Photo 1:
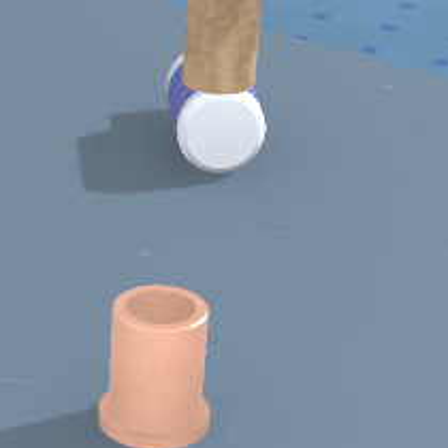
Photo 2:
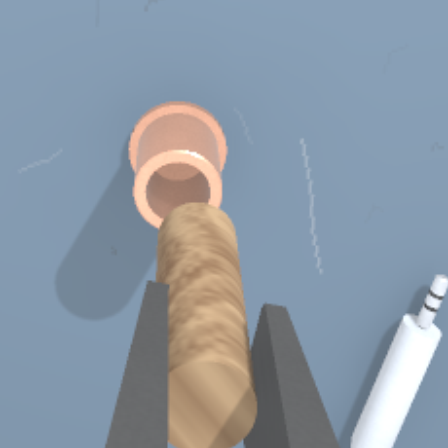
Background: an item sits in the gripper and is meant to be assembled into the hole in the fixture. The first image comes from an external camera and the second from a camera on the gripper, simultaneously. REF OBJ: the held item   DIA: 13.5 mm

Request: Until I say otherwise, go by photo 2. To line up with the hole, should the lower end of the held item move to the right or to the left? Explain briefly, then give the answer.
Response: Tip at [196, 238], hole at [178, 192]
Gap along the axis ≈ 43.7 mm
Pushed straight in, it lands at [192, 145]
Its miss has a component of 15.9 px to the right
Scale that way ≈ 4.67 px/mm
Offset = 15.9 / 4.67 = 3.4 mm
So: left

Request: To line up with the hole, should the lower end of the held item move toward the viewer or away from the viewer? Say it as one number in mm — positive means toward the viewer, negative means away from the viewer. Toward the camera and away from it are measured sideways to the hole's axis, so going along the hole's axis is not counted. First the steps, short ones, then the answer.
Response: Photo 2: tip at [196, 238], hole at [178, 192]
Photo 1: tip at [218, 80], hole at [160, 306]
Let g be the gap along the axis, d the offset away from photo 2's camera, and s the offset to the right in photo 2
s ≈ 3.4 mm
In photo 2 it looks 7.8 mm out along the axis: 0.41 g + 0.91 d - 0.02 s = 7.8
In photo 1 it looks 42.3 mm out along the axis: 0.88 g - 0.42 d - 0.22 s = 42.3
Solving: g = 43.7 mm, d = -11.0 mm
So: -11.0

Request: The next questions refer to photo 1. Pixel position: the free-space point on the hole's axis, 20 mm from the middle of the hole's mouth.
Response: [166, 213]

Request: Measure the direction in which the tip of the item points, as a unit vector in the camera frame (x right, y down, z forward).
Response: [-0.03, 0.80, 0.60]

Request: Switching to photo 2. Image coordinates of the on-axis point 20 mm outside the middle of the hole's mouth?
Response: [178, 234]

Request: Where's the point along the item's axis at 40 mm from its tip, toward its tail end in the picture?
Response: [202, 374]

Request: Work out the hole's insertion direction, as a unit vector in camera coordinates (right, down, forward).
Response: [0.00, -0.22, 0.97]

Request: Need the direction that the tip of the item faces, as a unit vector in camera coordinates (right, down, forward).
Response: [0.00, -0.22, 0.97]

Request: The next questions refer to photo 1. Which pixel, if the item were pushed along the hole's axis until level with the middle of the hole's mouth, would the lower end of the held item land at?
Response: [201, 290]

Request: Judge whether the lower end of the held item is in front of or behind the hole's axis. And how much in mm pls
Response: behind, 8.0 mm

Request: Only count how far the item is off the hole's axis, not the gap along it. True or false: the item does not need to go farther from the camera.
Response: True
